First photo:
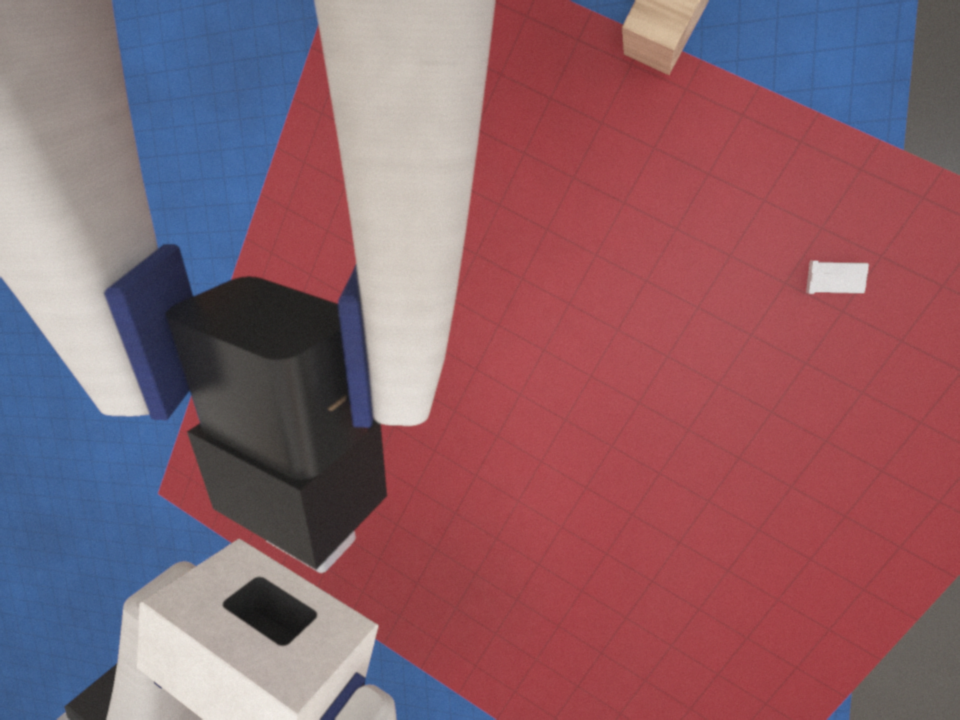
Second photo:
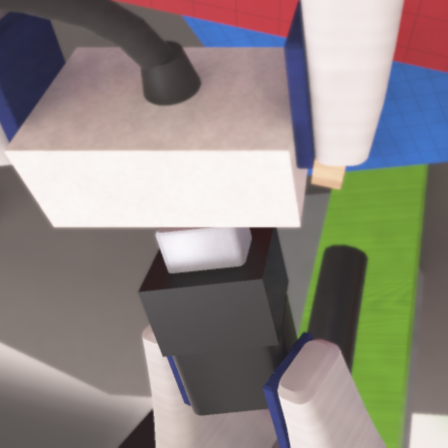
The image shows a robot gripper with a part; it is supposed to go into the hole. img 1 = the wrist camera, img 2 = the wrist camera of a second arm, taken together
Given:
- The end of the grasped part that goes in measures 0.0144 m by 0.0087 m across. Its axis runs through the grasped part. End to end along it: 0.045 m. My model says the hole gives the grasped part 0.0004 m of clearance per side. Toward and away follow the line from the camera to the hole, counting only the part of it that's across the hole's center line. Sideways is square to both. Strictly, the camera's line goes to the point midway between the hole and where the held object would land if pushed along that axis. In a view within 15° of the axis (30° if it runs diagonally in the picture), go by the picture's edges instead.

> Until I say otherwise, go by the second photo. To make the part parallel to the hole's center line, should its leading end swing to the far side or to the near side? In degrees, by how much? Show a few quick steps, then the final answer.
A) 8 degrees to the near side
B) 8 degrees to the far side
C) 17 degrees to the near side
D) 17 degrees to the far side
Leading end at (199,215)
30 mm back along its center line: (234,332)
If it were straight, that would be at (229,297)
The difference has a component of 37.3 px to the near side
At about 4.19 px/mm, that's 37.3 / 4.19 = 8.9 mm
Its rear end leans asin(8.9 / 30) = 17° that way, so its leading end points to the far side
Answer: C

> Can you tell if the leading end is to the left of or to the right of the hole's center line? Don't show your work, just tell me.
left

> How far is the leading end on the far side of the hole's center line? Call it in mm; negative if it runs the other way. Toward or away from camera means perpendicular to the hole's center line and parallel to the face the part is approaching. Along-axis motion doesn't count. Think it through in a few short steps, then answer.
The second photo: leading end at (199,215), hole at (197,163)
The first photo: leading end at (309,539), hole at (270,609)
Let g be the gap along the axis, d the offset away from the second photo's camera, and s the offset to the right in the second photo
s ≈ -2.3 mm
In the second photo it looks 9.1 mm out along the axis: 0.71 g - 0.71 d - 0.01 s = 9.1
In the first photo it looks 11.2 mm out along the axis: 0.68 g + 0.31 d + 0.66 s = 11.2
Solving: g = 16.8 mm, d = 4.1 mm
Answer: +4.1

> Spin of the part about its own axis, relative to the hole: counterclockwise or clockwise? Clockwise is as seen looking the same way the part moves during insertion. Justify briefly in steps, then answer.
Across its leading end, its midline runs from (162,219) to (236,211)
Matched to the hole, that would run from (163,217) to (236,212)
So it's rolled about 3° clockwise
Answer: clockwise

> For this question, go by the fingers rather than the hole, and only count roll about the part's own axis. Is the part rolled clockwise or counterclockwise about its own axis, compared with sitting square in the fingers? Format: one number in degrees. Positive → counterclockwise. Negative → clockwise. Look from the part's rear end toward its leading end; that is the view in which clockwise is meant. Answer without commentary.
-29

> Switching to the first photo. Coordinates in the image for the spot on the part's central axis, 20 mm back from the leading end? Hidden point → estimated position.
(291,453)

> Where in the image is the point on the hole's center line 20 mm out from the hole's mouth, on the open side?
(284,521)

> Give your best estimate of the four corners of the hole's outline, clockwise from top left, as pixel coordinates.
(218,604), (258,574), (321,614), (283,649)

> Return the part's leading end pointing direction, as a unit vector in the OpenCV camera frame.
[-0.03, 0.83, 0.55]

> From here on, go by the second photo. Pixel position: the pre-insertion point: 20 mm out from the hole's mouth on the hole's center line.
(221,236)

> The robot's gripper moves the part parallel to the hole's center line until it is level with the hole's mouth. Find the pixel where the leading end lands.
(177,152)

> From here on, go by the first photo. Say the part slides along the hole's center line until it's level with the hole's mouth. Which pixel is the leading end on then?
(296,611)
